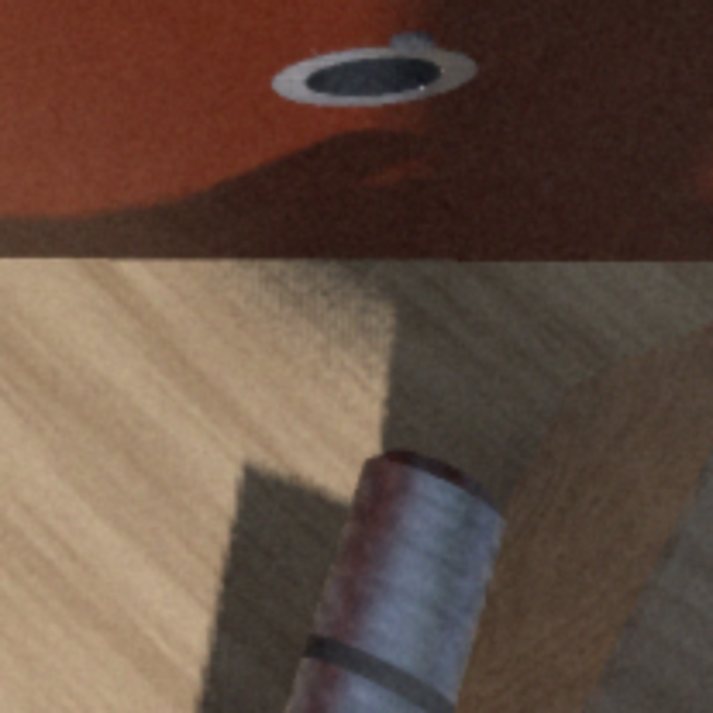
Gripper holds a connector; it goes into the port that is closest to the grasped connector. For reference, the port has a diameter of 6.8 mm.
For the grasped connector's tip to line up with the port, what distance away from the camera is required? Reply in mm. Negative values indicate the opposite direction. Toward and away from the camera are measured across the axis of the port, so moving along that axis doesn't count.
1
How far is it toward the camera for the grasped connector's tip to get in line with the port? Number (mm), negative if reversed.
-1
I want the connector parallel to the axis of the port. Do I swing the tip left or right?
Left
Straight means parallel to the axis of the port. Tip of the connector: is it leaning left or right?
Right.
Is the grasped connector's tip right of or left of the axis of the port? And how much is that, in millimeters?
0 mm
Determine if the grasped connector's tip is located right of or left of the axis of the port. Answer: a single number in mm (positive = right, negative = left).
0
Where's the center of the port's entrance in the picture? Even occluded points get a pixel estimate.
(373, 76)
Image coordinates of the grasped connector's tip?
(440, 473)
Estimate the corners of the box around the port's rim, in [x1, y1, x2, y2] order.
[305, 56, 443, 95]
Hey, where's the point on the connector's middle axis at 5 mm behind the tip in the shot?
(407, 581)
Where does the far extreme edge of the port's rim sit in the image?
(376, 95)
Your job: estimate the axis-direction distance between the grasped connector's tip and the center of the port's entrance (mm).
19 mm
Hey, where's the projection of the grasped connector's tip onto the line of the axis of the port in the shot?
(445, 474)
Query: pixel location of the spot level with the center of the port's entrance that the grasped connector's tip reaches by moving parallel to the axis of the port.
(368, 73)
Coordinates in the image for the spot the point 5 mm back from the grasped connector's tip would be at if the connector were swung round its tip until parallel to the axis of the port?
(461, 595)
